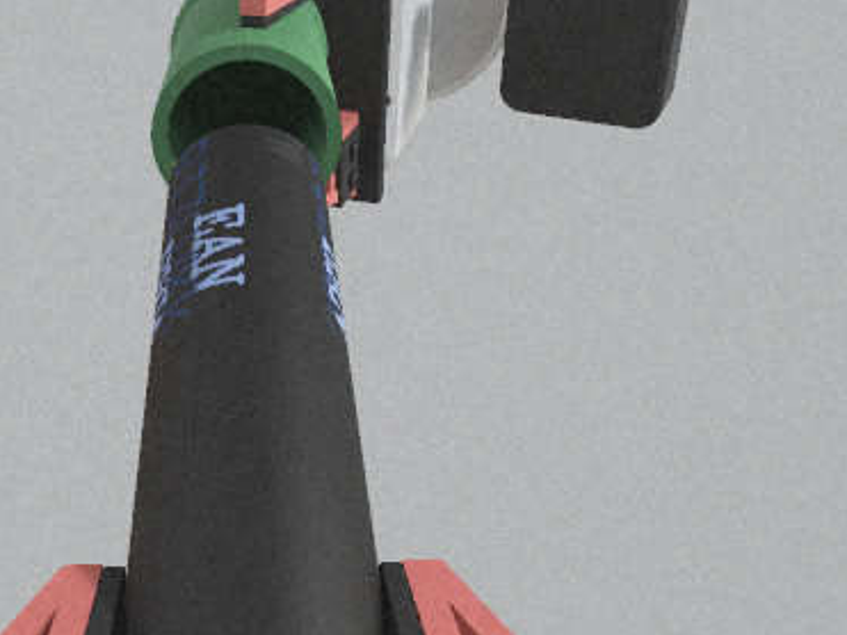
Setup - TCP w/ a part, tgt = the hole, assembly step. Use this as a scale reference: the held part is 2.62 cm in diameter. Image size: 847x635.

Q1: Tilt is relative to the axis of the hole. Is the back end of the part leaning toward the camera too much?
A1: No
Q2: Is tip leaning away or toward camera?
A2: toward
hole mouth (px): (246, 138)
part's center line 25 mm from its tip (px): (248, 279)
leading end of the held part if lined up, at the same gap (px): (246, 161)
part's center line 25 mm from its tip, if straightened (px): (245, 252)
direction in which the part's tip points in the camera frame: [-0.01, -0.55, 0.83]
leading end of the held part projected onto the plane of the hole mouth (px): (247, 161)
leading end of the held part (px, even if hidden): (246, 187)
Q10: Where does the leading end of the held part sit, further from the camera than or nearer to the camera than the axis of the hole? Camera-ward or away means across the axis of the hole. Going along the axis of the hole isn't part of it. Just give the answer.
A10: further
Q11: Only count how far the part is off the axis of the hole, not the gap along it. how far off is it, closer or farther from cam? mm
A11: farther, 4.6 mm
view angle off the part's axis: 33.1°
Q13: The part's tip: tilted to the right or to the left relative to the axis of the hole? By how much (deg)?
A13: 1.2° left
